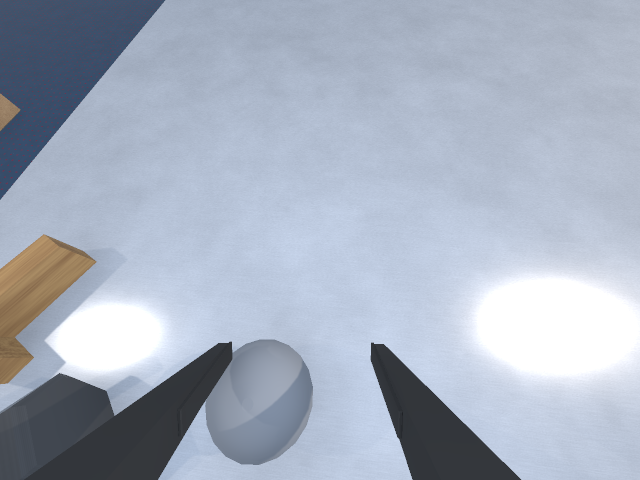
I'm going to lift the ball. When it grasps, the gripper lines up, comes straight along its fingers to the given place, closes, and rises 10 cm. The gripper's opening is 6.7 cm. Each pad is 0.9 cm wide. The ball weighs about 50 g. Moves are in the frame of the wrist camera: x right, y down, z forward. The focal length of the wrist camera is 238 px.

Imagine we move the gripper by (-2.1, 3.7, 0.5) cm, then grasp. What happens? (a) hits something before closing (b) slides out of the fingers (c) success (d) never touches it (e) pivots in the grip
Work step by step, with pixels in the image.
Open fingertips: (194, 418) and (326, 419)
Their height above the table: 2.9 cm
Way in: clear.
The fingers overlap it by 2.0 cm from their tips.
Width at the pads: 5.0 cm
Once gripped, the pads press on it about 20° from head-on.
Weight: about 50 g
Center of mass: (262, 394)
The pads can hold that.
Answer: c

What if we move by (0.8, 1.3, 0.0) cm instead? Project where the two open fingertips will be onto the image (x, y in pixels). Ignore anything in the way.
(249, 377) and (388, 379)

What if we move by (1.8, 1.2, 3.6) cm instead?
(281, 342) and (387, 343)

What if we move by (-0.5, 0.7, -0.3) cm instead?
(218, 369) and (361, 370)

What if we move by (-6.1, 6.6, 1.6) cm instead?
(132, 456) and (253, 457)

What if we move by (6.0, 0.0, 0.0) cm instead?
(356, 350) and (495, 351)

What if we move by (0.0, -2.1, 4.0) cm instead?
(255, 289) and (357, 289)

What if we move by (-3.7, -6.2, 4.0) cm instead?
(199, 226) and (301, 226)

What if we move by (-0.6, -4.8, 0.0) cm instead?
(220, 252) and (359, 252)
